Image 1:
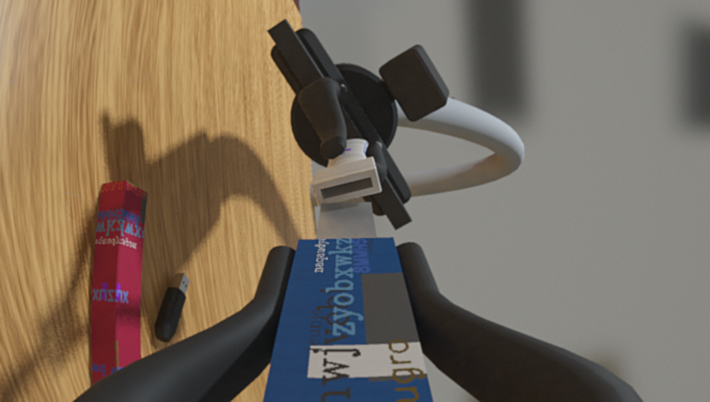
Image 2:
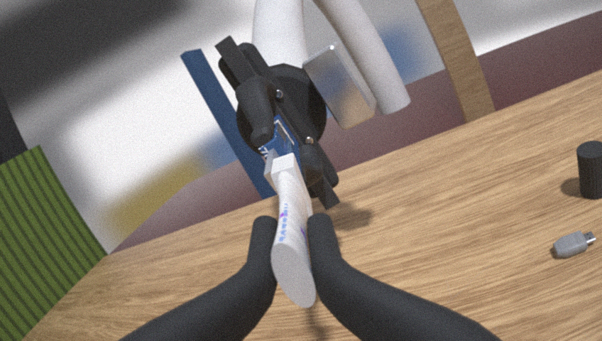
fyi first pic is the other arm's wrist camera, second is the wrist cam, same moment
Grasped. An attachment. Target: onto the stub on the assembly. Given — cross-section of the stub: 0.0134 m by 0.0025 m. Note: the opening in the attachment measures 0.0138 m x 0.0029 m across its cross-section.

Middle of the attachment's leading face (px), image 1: (346, 188)
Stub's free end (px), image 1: (346, 207)
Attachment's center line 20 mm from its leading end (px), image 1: (346, 167)
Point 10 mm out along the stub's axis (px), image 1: (346, 194)
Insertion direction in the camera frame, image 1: [0.02, 0.37, -0.93]
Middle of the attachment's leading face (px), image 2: (292, 180)
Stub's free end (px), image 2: (278, 189)
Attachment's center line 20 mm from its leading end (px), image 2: (292, 210)
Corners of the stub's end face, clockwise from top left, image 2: (263, 175), (270, 171), (293, 203), (287, 207)
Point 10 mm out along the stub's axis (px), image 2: (278, 203)
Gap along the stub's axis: 0.0002 m
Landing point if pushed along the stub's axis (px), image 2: (292, 180)
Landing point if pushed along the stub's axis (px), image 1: (346, 188)

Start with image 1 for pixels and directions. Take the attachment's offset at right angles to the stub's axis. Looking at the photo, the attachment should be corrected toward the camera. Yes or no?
No

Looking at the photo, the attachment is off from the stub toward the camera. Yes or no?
Yes

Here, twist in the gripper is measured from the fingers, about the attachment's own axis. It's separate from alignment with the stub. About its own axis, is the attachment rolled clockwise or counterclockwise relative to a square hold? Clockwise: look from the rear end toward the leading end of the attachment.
Counterclockwise

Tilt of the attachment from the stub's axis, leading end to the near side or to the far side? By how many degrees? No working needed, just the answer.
1° to the near side

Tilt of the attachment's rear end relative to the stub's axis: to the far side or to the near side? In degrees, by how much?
1° to the far side

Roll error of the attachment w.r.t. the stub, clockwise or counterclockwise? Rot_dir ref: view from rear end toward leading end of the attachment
Clockwise

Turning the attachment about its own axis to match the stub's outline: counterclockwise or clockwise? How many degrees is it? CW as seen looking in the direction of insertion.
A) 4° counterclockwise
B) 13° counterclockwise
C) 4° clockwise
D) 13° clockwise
B
